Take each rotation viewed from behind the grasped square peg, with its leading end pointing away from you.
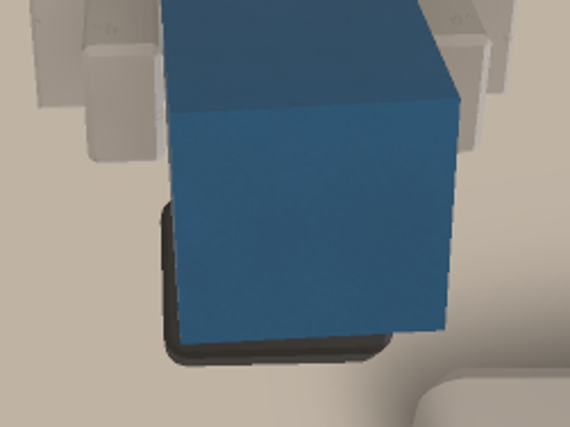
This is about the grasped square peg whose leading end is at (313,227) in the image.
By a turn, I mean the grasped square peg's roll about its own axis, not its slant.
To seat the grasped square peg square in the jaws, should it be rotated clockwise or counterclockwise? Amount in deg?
Counterclockwise, 1°
